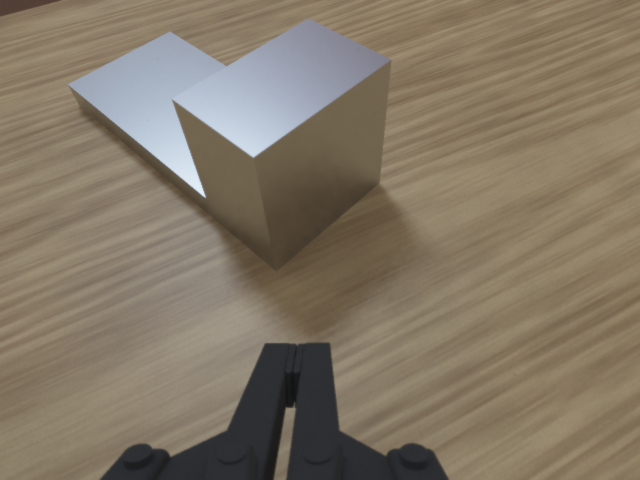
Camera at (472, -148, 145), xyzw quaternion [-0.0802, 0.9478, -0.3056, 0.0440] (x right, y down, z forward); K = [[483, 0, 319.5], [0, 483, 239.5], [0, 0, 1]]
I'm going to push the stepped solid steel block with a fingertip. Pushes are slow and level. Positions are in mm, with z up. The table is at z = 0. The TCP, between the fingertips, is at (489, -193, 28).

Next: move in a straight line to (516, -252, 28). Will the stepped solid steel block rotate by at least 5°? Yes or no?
No

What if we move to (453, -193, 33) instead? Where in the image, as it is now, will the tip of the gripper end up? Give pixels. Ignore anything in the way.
(448, 375)

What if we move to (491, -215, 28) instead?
(309, 283)

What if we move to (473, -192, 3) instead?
(360, 402)

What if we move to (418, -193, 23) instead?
(588, 414)

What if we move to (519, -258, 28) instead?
(251, 166)

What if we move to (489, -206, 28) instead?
(307, 313)
